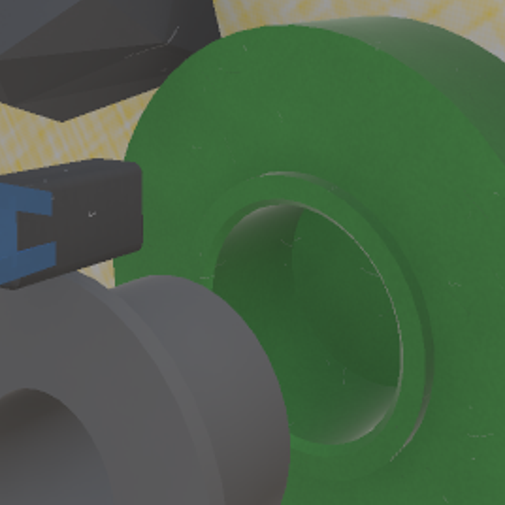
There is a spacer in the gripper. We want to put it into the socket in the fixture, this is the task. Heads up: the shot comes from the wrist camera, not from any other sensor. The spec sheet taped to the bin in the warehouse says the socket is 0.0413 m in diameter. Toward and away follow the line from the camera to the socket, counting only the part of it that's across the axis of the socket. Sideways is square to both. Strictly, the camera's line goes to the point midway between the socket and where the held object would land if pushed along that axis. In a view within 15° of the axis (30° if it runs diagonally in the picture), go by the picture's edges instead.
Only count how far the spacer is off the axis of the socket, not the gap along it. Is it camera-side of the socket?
Yes.
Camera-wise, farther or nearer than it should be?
Nearer
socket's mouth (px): (294, 327)
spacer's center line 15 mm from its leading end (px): (81, 469)
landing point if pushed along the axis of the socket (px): (320, 328)
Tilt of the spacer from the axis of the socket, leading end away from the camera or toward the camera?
away
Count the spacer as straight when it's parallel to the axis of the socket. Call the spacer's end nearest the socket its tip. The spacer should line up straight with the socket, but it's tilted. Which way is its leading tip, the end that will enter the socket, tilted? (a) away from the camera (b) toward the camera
a
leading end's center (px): (177, 414)
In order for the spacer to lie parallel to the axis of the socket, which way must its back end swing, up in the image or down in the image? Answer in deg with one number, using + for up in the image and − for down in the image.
-1
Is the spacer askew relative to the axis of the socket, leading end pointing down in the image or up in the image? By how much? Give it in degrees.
1 deg down
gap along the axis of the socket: 30 mm
